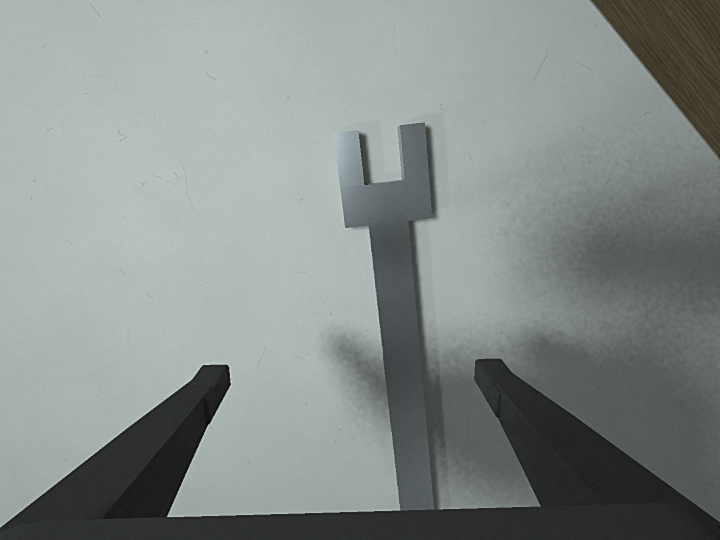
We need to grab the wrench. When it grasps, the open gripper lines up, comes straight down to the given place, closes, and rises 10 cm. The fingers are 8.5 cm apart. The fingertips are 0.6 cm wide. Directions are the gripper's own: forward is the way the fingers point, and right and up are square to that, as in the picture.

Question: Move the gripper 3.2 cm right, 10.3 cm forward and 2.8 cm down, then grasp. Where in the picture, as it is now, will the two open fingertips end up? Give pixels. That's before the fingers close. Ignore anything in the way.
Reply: (335, 334) and (477, 331)

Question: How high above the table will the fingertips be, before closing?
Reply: 0.5 cm

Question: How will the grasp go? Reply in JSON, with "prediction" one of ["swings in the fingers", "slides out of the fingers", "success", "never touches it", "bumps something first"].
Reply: {"prediction": "success"}

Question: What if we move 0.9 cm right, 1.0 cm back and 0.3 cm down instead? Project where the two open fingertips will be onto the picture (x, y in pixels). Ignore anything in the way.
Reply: (249, 398) and (508, 392)

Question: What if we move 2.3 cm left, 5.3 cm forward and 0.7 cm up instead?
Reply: (209, 308) and (394, 305)

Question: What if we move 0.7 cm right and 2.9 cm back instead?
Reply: (228, 422) and (526, 415)

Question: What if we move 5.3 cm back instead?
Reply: (167, 487) and (539, 477)

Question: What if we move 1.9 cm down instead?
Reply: (234, 423) and (471, 417)

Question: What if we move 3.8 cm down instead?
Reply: (239, 470) and (468, 464)

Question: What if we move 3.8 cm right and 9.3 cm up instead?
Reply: (333, 86) and (615, 83)

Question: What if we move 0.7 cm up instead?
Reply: (228, 356) and (475, 351)
